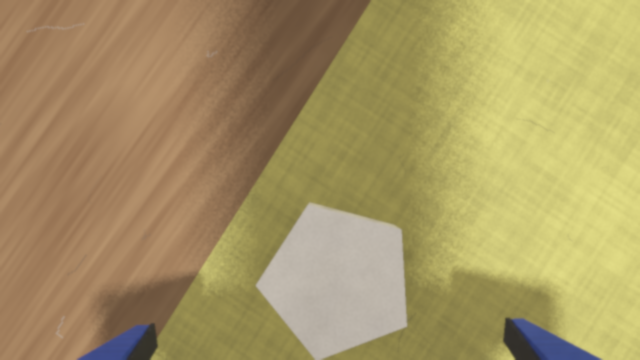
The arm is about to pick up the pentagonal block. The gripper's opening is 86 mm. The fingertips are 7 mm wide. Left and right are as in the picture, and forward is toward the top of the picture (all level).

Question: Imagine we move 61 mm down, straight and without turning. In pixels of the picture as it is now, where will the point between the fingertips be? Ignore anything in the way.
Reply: (328, 276)

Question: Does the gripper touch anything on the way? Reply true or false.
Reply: true
